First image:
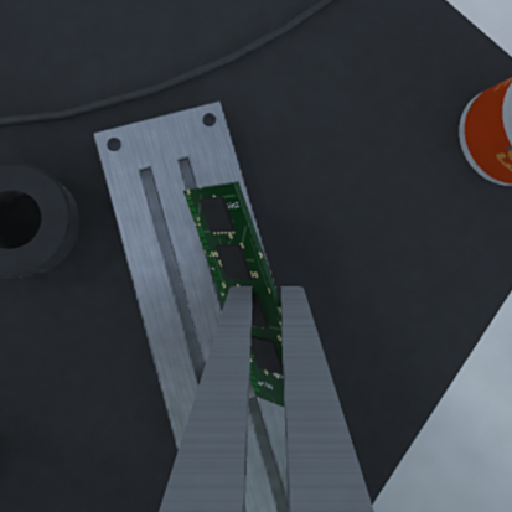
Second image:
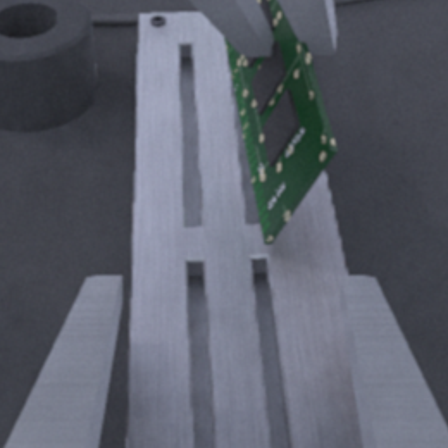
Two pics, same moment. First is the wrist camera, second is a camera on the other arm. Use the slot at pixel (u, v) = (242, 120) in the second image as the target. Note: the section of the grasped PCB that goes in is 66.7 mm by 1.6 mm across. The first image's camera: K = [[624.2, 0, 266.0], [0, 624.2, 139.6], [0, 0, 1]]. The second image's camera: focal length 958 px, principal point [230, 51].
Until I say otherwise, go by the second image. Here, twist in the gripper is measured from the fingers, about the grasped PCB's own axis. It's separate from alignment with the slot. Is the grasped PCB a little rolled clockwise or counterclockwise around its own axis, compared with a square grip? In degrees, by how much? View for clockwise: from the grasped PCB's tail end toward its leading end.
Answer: counterclockwise, 23 degrees
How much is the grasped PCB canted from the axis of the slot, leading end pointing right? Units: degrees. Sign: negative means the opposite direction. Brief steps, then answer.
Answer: Leading end at [242, 120]
20 mm back along its center line: [278, 58]
If it were straight, that would be at [243, 46]
The difference has a component of 35.4 px right
At about 4.73 px/mm, that's 35.4 / 4.73 = 7.5 mm
Its tail end leans asin(7.5 / 20) = 22° that way, so its leading end points left
=> -22
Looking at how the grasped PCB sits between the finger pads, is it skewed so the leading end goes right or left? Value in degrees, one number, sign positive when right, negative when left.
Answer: -33
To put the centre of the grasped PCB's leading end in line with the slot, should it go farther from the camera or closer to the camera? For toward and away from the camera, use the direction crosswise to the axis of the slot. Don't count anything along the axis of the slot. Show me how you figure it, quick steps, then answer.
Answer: Leading end at [242, 120], slot at [242, 120]
Gap along the axis ≈ 7.9 mm
Pushed straight in, it lands at [242, 147]
Its miss has a component of 26.8 px closer to the camera
Scale that way ≈ 2.72 px/mm
Offset = 26.8 / 2.72 = 9.9 mm
=> farther
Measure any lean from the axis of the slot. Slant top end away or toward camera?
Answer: away
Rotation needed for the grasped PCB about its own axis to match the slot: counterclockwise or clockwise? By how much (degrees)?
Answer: clockwise, 6 degrees
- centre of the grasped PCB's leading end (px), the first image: [221, 293]
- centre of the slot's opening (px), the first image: [212, 261]
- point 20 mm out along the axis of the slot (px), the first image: [219, 261]
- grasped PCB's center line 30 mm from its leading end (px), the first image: [277, 301]
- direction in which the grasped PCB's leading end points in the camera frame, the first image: [-0.55, 0.13, 0.82]
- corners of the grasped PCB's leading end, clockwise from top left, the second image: [220, 22], [226, 23], [269, 240], [262, 239]
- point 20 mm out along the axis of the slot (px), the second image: [243, 50]
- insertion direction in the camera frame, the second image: [0.00, 0.83, 0.56]
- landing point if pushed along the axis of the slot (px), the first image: [218, 292]
